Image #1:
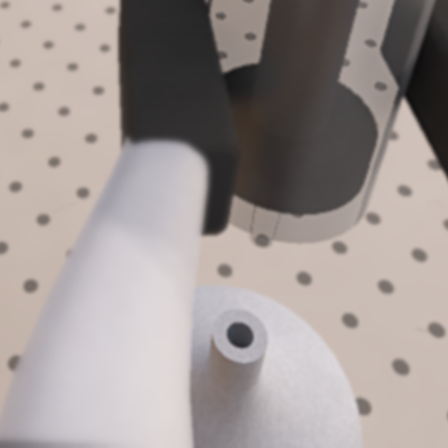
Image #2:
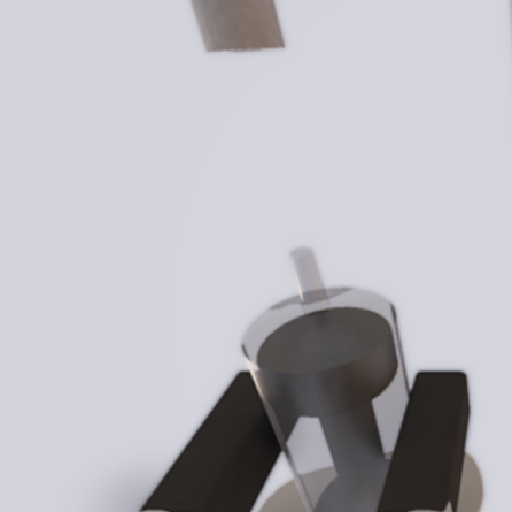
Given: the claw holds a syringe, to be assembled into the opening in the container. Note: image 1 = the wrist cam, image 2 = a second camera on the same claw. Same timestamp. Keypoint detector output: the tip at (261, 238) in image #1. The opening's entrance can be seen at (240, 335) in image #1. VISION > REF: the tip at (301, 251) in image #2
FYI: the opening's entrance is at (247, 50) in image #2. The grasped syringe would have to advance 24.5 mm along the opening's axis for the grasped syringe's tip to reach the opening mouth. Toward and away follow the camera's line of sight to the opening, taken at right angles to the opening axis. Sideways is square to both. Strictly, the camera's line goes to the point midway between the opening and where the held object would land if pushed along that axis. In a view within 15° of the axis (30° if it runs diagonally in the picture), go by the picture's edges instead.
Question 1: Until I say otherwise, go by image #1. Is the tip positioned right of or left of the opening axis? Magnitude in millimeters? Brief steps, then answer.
Tip at (261, 238), opening at (240, 335)
Gap along the axis ≈ 24.5 mm
Pushed straight in, it lands at (244, 328)
Its miss has a component of 2.6 px right
Scale that way ≈ 6.91 px/mm
Offset = 2.6 / 6.91 = 0.4 mm
So: Right, 0.4 mm
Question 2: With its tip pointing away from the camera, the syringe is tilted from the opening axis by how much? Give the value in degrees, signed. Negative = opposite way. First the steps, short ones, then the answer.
Tip at (261, 238)
30 mm back along its center line: (301, 56)
If it were straight, that would be at (291, 81)
The difference has a component of 29.2 px away from the camera
At about 6.45 px/mm, that's 29.2 / 6.45 = 4.5 mm
Its rear end leans asin(4.5 / 30) = 9° that way, so its tip points towards the camera
So: -9
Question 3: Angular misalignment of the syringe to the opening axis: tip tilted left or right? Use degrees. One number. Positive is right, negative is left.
-1
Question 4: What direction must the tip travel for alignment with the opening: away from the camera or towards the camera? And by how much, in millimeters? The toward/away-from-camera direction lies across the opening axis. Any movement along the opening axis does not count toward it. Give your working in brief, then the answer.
Image #1: tip at (261, 238), opening at (240, 335)
Image #2: tip at (301, 251), opening at (247, 50)
Let g be the gap along the axis, d the offset away from image #1's camera, and s the offset to the right in image #1
s ≈ 0.4 mm
In image #1 it looks 12.2 mm out along the axis: 0.45 g + 0.89 d = 12.2
In image #2 it looks 24.5 mm out along the axis: 1.0 g + 0.03 d = 24.5
Solving: g = 24.5 mm, d = 1.3 mm
So: Towards, 1.3 mm
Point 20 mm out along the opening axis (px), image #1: (253, 264)
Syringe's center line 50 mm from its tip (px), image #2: (367, 485)
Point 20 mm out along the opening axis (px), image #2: (294, 221)
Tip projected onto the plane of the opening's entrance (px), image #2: (245, 51)
